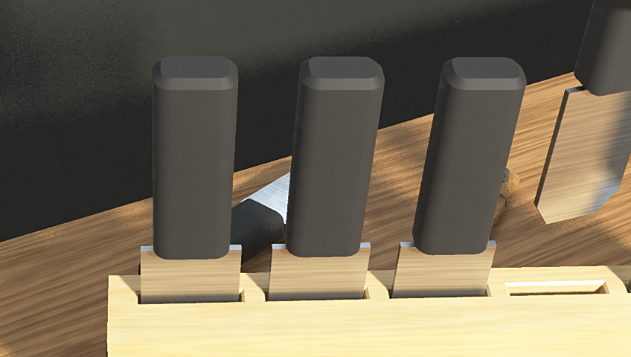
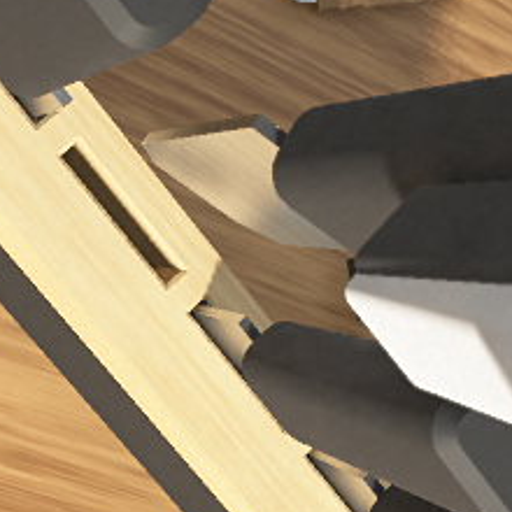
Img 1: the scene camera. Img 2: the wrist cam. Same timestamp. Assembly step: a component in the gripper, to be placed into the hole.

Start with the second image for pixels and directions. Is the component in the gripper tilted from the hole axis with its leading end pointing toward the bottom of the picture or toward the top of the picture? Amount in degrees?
0.1° up
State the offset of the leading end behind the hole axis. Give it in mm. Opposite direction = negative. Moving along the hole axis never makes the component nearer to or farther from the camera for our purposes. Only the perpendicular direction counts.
+5
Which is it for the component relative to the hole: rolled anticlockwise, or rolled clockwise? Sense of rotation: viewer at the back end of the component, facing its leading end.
anticlockwise
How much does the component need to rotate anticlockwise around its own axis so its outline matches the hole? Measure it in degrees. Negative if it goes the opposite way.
-16.8
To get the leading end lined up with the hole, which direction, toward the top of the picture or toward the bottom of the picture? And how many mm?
4 mm down
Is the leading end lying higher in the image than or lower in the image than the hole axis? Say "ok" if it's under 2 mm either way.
higher
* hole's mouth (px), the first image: (557, 288)
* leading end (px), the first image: (570, 217)
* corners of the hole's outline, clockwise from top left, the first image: (507, 284), (603, 282), (607, 292), (510, 294)
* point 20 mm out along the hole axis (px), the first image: (572, 238)
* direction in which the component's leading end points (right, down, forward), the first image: [-0.09, 0.76, 0.65]
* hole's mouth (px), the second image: (123, 214)
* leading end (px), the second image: (198, 191)
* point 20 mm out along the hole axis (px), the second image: (160, 215)
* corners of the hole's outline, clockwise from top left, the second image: (61, 155), (78, 140), (183, 270), (167, 285)
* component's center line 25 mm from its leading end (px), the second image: (265, 189)
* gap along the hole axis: 22 mm
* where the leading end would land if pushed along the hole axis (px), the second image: (153, 192)
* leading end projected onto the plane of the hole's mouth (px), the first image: (553, 272)
